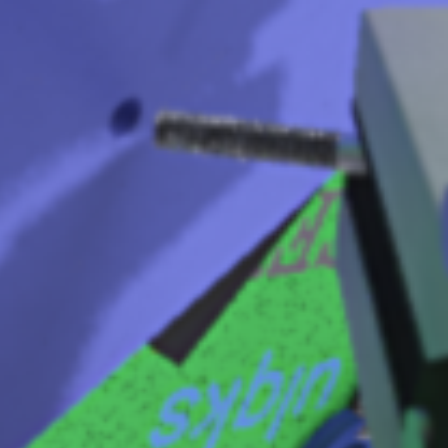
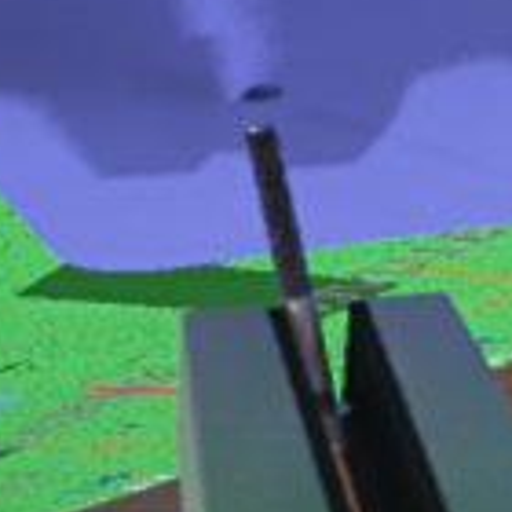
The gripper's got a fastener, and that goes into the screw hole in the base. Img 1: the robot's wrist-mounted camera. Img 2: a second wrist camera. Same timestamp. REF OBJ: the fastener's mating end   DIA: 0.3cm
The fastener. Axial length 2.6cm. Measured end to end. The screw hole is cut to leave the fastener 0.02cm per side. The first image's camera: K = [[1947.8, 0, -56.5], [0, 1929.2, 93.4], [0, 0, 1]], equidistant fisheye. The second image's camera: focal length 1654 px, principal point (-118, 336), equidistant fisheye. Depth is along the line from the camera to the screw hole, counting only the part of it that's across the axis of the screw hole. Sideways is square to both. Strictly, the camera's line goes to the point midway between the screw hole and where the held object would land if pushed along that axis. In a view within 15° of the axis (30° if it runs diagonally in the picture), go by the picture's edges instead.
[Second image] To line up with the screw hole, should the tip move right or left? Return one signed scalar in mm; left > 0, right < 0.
-0.6

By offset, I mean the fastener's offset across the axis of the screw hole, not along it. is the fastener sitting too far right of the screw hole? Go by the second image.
no

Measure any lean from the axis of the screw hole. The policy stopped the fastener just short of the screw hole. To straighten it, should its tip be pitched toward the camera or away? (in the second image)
Its tip should be pitched away from the camera.

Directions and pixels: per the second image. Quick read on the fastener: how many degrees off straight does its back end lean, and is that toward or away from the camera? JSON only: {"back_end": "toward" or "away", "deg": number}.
{"back_end": "away", "deg": 25}

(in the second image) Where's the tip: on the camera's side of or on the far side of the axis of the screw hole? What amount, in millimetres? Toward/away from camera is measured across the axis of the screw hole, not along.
Far side, 1.2 mm

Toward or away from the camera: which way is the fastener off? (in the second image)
Away from the camera

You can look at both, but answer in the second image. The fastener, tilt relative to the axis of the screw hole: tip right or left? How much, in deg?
Left, 6 degrees

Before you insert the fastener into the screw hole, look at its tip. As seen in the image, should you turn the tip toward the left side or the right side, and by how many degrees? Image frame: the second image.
The right side, 6 degrees
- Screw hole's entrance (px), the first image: (125, 117)
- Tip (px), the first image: (159, 129)
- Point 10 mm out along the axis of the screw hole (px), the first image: (224, 182)
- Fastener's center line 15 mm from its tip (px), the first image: (355, 153)
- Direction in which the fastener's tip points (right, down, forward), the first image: [-0.87, -0.11, 0.48]
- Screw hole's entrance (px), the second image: (262, 93)
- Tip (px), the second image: (258, 126)
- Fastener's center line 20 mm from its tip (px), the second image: (312, 369)
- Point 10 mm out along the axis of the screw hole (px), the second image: (277, 214)
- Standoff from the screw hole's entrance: 2.2 mm
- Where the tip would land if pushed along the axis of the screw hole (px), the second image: (255, 100)
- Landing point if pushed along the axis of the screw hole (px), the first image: (138, 115)
